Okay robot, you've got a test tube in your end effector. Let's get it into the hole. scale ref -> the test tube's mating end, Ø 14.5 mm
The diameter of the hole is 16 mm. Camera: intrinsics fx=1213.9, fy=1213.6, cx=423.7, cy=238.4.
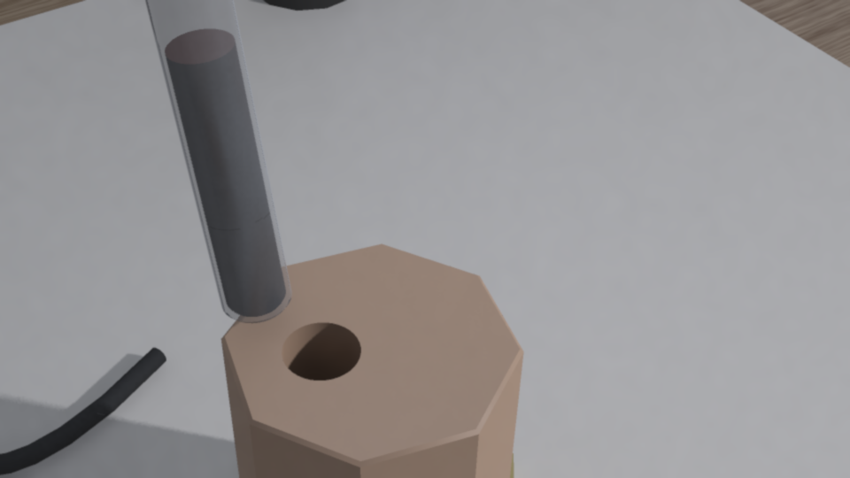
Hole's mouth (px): [321, 350]
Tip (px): [257, 301]
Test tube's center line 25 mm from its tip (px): [235, 204]
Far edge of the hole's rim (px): [318, 322]
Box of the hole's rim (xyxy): [281, 322, 361, 380]
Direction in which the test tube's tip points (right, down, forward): [0.08, 0.78, 0.62]
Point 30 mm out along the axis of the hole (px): [315, 240]
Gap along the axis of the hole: 4.0 mm
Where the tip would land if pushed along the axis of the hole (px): [258, 315]
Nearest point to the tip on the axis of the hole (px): [320, 337]
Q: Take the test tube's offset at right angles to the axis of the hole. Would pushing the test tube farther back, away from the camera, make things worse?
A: Yes
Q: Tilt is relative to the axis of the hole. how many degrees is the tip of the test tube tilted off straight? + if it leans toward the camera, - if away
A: +4°
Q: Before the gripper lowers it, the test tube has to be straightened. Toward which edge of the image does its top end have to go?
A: Right
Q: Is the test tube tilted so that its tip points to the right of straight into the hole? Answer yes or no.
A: yes
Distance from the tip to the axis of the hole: 16.7 mm
